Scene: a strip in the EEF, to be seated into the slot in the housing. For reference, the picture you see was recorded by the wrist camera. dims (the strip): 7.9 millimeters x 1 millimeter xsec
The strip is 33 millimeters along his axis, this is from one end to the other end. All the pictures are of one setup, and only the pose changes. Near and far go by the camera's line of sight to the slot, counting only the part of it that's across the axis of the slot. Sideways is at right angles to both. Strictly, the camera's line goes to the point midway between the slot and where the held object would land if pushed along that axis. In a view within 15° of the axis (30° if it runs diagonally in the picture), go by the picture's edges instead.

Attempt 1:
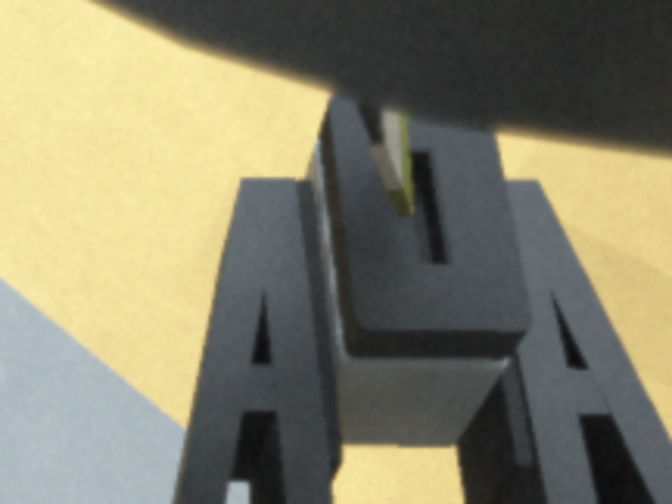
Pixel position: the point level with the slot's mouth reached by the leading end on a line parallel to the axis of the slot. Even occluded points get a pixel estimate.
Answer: (392, 190)

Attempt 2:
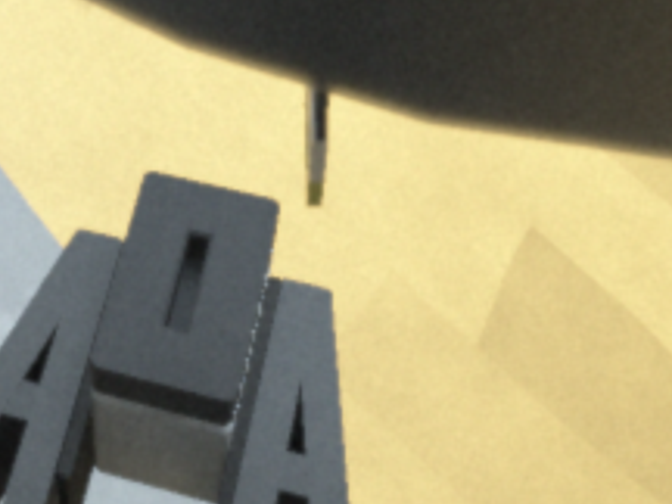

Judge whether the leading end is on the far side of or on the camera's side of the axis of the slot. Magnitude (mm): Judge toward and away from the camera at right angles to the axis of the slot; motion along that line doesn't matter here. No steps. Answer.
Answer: camera's side, 0.3 mm

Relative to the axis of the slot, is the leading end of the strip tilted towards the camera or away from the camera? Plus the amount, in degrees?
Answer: away, 6°

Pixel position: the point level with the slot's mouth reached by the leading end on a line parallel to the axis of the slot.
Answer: (287, 299)

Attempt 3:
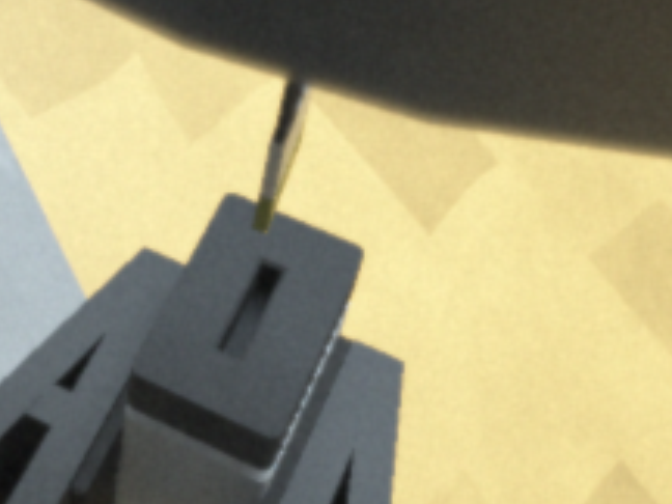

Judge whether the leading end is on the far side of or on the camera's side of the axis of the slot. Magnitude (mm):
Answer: far side, 0.1 mm

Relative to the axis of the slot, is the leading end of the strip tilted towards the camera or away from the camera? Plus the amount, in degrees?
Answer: away, 2°

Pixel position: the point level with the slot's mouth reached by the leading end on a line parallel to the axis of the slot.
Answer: (250, 305)

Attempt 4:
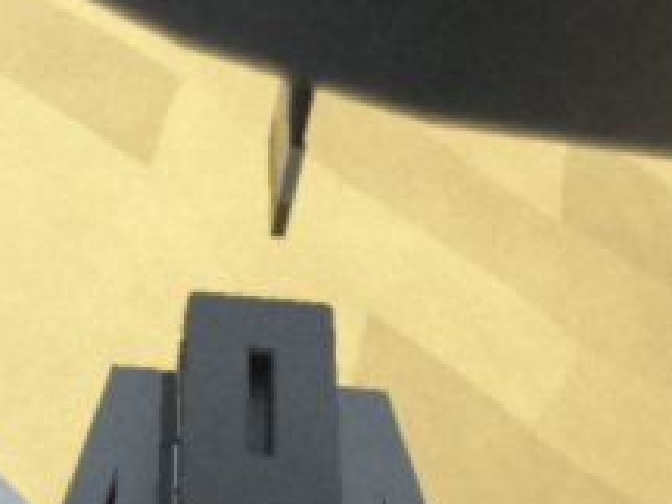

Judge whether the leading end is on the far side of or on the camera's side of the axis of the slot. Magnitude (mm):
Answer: far side, 3.7 mm

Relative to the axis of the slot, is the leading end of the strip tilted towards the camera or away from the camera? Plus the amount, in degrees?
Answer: 0°

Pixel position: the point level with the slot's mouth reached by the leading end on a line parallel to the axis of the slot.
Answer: (241, 352)

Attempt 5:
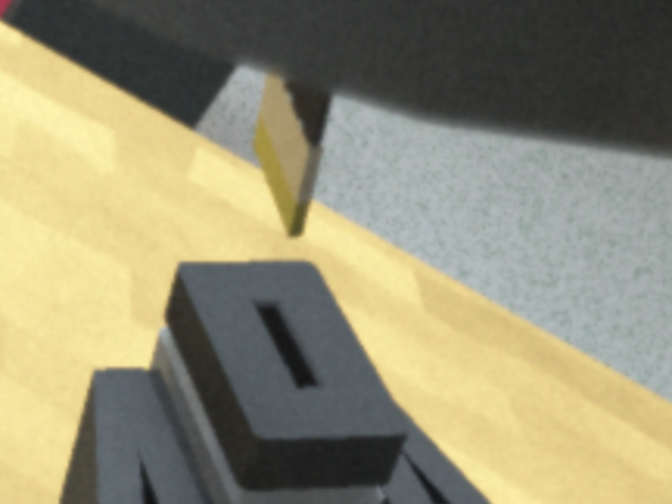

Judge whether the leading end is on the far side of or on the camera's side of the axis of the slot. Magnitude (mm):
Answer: camera's side, 2.2 mm

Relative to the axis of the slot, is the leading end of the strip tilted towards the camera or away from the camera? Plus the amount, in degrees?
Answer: away, 21°

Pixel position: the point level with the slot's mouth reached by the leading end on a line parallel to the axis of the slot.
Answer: (230, 342)

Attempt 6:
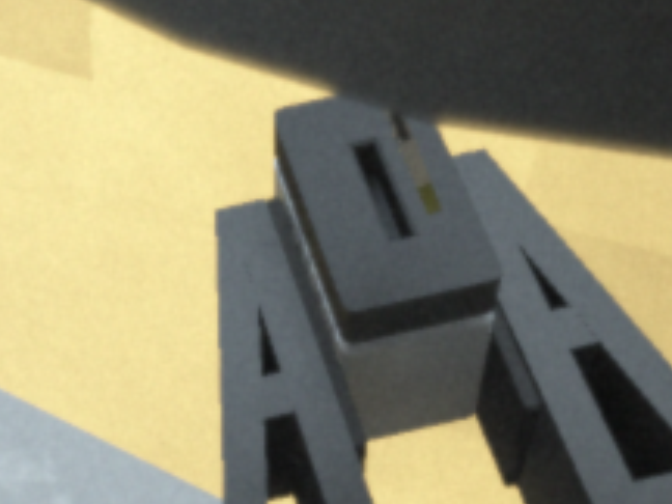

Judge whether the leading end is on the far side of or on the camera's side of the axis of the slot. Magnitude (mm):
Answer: camera's side, 4.5 mm

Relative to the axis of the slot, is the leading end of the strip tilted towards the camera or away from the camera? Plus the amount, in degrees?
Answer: away, 7°

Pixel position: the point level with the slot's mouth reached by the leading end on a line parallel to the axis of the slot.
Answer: (406, 242)

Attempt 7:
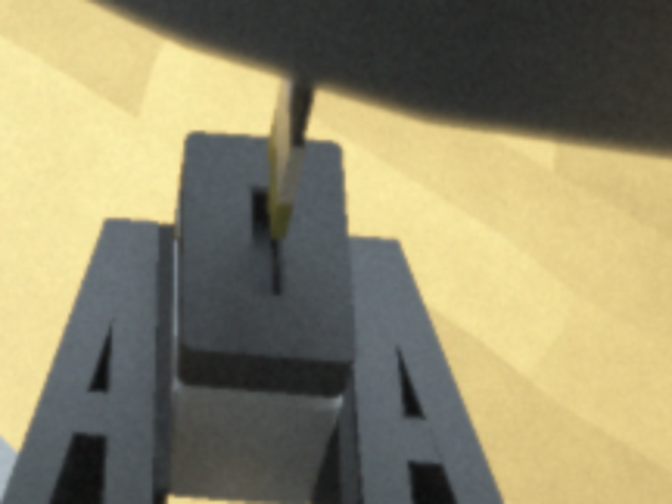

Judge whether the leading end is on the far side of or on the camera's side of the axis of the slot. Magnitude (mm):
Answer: 0.0 mm

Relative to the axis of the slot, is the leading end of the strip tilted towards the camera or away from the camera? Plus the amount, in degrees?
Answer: 0°

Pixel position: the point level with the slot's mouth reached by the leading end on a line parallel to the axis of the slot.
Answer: (266, 239)

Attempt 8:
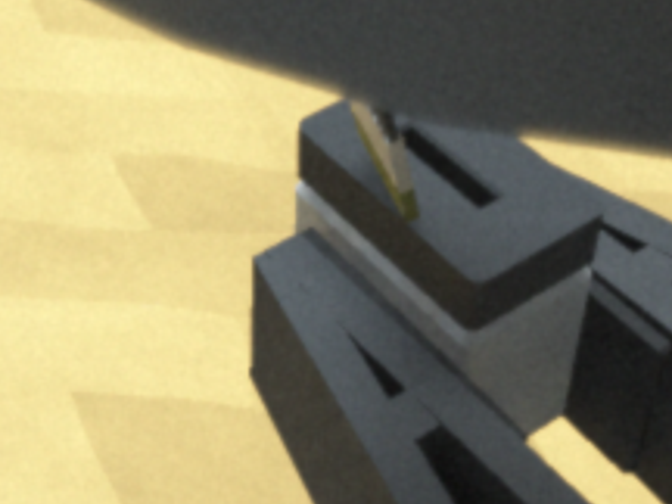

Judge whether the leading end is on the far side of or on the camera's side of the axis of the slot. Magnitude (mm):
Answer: camera's side, 3.1 mm

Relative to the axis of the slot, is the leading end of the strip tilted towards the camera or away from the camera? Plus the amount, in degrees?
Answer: away, 15°

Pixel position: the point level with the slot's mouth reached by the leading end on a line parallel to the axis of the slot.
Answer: (387, 188)
